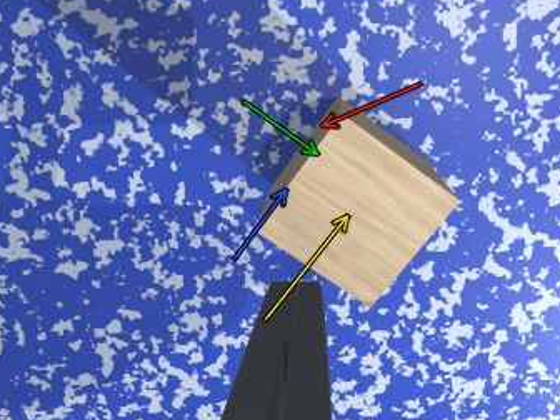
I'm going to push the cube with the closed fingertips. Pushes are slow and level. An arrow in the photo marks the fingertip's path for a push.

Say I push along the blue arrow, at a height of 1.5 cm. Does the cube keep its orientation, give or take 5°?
No.
